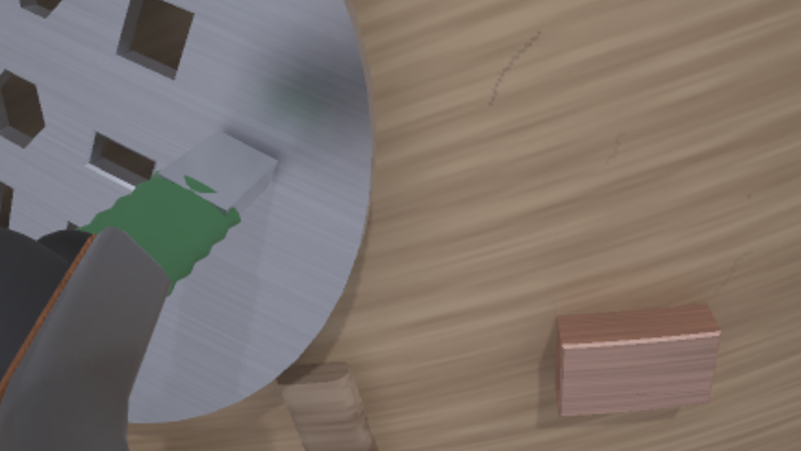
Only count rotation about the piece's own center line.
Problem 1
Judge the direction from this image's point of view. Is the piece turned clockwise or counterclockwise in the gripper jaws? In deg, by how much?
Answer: 27.8° counterclockwise
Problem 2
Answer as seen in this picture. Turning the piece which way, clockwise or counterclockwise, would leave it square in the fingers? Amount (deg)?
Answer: 27.8° clockwise
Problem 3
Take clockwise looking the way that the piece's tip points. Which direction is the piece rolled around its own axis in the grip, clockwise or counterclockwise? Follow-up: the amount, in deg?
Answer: 27.8° counterclockwise
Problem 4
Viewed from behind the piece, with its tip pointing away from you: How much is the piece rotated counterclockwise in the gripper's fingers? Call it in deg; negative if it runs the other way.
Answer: 27.8
